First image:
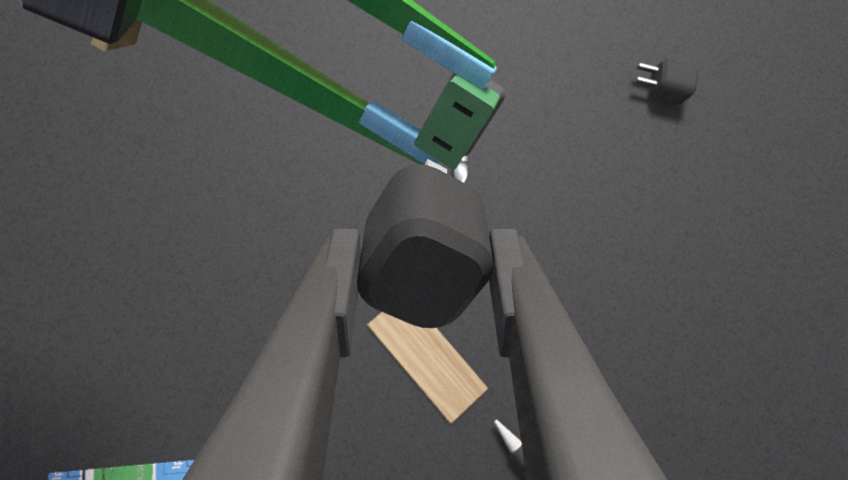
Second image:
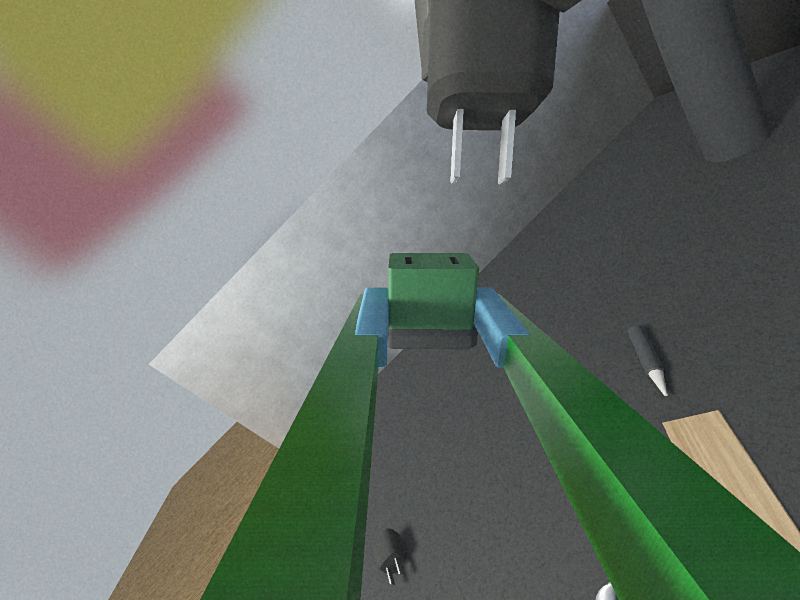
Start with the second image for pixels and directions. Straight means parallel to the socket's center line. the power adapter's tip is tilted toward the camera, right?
yes
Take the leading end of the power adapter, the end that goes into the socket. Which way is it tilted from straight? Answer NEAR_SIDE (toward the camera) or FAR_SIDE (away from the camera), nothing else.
NEAR_SIDE
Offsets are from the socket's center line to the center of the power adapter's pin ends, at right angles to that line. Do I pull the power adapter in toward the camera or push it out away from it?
Pull it in toward the camera, 4.0 mm.
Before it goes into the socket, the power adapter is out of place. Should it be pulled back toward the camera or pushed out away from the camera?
Pulled back
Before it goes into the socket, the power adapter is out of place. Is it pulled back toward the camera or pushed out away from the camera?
Pushed out
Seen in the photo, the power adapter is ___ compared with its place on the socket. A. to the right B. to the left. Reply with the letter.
A
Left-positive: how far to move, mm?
11.3 mm
